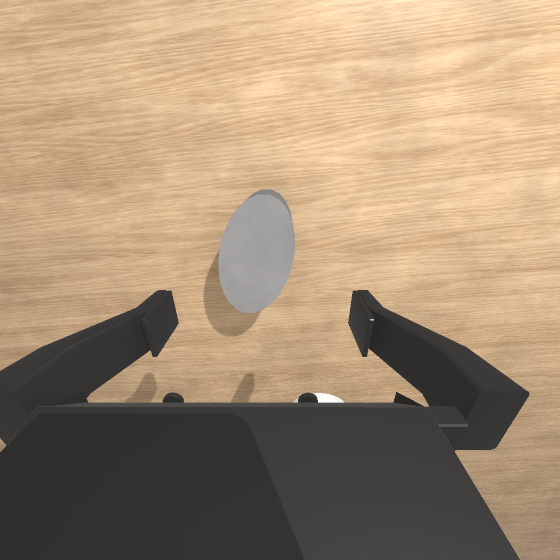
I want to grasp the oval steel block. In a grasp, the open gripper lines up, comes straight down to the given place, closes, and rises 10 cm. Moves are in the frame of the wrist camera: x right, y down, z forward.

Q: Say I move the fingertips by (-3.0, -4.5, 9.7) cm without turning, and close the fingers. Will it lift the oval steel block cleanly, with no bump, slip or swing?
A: No

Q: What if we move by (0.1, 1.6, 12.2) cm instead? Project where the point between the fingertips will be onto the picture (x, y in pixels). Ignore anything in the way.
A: (272, 309)

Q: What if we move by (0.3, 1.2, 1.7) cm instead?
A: (268, 323)

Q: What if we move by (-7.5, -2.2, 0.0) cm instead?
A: (125, 265)

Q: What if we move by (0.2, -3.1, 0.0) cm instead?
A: (267, 251)
